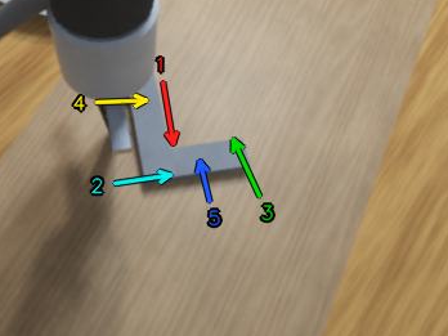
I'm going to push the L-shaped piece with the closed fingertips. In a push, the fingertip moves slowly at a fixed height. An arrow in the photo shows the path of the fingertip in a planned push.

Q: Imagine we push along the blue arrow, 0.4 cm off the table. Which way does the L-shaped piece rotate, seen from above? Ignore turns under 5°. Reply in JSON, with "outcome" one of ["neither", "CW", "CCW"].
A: {"outcome": "CCW"}
